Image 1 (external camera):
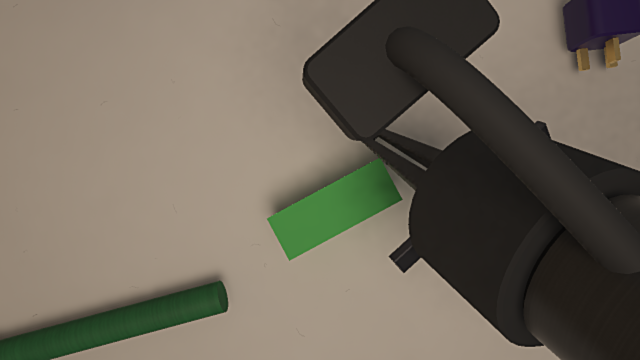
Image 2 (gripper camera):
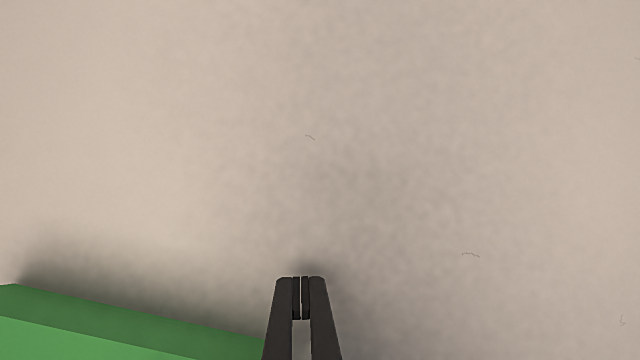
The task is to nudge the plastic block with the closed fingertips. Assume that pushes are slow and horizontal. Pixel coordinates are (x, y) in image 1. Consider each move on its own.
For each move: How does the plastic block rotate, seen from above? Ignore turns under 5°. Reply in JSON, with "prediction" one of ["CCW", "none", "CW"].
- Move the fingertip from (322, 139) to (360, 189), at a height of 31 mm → {"prediction": "CW"}
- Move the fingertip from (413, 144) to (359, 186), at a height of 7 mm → {"prediction": "none"}
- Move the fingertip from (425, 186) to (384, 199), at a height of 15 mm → {"prediction": "none"}
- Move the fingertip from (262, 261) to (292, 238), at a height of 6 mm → {"prediction": "none"}
